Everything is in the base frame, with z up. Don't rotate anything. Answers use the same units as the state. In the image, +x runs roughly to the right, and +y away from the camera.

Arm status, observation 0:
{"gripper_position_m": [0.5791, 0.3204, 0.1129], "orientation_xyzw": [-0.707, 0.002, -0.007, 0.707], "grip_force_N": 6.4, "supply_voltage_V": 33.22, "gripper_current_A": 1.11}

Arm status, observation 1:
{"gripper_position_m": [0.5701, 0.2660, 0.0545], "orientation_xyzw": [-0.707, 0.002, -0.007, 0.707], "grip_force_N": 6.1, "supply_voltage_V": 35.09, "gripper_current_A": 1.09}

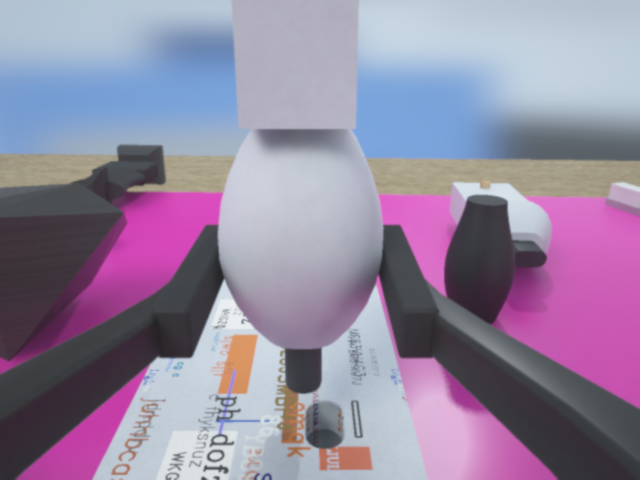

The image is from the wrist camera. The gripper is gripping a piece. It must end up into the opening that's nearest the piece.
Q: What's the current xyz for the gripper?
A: [0.5701, 0.2660, 0.0545]
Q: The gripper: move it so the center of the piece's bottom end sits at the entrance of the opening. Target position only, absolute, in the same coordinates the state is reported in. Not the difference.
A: [0.5741, 0.2633, 0.0448]
